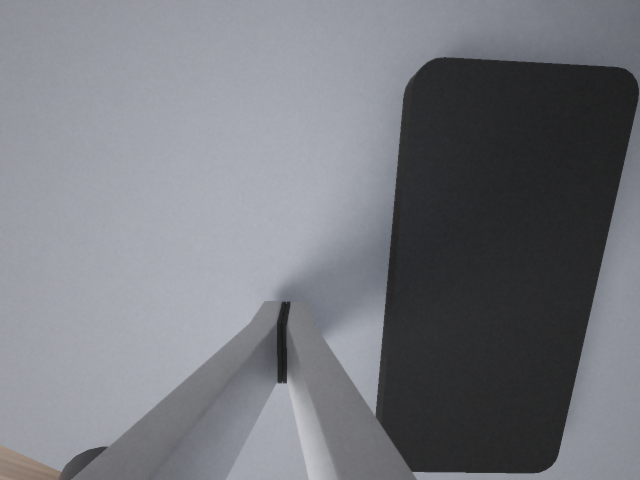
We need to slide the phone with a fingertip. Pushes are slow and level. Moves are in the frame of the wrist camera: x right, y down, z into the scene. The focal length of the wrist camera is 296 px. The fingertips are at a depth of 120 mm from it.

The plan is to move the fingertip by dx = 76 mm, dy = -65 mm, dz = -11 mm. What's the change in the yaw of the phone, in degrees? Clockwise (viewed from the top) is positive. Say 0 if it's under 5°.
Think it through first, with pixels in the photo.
The push goes from [286, 328] to [487, 161].
In the photo, it goes mostly right.
The center of mass is at [487, 290].
The push's line passes above the center of mass.
Pushing right, above the center of mass, turns it clockwise.
Answer: 25
